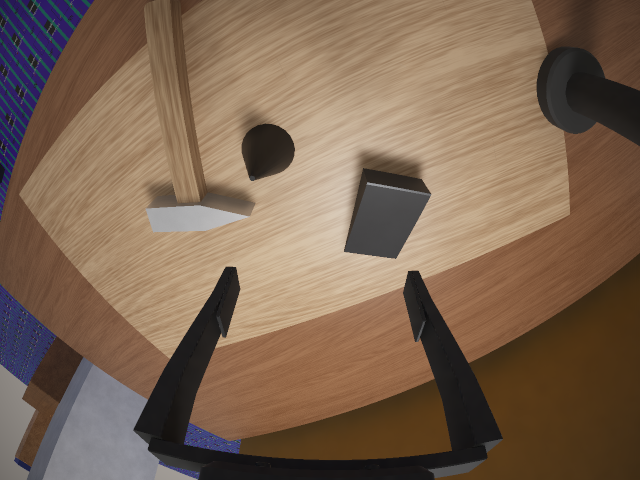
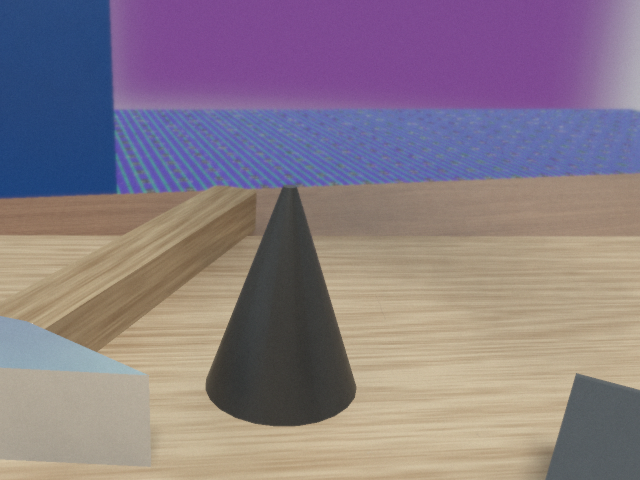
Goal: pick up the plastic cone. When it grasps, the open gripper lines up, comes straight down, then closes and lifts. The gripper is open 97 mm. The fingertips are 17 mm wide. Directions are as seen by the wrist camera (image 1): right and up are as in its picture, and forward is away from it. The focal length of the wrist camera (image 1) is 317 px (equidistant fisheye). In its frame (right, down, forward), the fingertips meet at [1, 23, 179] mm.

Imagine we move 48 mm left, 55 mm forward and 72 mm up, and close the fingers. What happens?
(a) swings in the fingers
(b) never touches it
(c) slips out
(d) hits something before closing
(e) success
e
